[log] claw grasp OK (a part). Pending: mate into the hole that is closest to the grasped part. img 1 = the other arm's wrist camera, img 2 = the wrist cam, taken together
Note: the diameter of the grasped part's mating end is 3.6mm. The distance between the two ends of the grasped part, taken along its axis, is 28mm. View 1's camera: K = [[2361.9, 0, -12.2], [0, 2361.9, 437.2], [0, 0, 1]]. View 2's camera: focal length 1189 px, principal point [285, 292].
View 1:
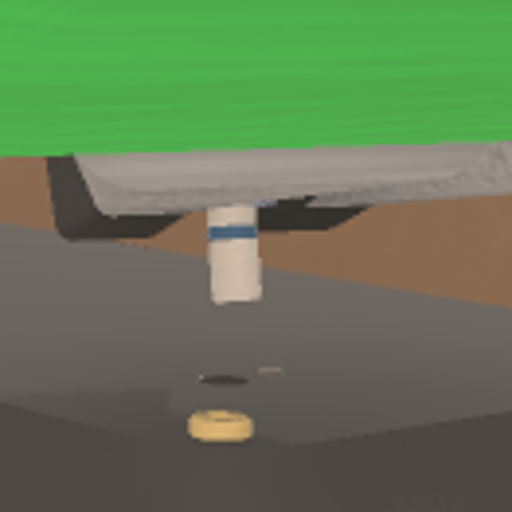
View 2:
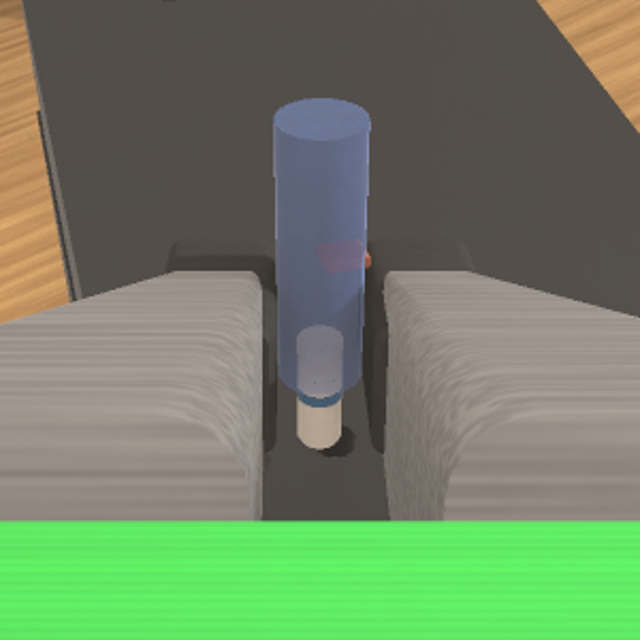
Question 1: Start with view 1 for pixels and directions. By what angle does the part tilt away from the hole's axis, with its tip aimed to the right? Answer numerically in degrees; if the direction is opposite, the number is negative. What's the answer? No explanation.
6
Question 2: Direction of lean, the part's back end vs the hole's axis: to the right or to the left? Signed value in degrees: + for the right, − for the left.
-6
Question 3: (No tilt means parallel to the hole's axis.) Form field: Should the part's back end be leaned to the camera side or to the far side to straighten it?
The back end should be leaned 9° to the camera side.
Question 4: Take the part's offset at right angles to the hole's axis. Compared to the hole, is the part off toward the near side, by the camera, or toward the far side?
Toward the near side, 5 mm.
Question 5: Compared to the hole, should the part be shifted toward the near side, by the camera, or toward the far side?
Toward the far side, 5 mm.
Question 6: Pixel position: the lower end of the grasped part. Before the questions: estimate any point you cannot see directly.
[237, 301]
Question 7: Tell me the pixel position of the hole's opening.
[223, 380]
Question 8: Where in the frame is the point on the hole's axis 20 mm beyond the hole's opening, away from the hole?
[231, 113]
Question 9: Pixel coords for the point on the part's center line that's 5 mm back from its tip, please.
[232, 232]
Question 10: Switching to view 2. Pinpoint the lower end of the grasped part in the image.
[319, 435]
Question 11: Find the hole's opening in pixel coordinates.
[334, 440]
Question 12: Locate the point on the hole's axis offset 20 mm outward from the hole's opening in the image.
[343, 278]
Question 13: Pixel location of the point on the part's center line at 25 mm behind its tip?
[321, 163]
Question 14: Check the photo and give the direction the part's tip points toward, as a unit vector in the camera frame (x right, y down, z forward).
[0.01, 0.83, 0.56]
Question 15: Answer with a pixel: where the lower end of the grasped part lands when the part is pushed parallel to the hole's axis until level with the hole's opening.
[317, 485]
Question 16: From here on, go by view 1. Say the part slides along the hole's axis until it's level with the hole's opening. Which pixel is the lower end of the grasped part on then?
[234, 393]
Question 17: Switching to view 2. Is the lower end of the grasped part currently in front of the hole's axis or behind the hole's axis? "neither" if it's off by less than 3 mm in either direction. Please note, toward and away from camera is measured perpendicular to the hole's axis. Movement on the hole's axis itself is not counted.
in front
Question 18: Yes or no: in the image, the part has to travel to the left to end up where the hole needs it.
No
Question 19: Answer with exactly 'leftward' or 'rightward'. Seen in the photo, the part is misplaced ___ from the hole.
leftward
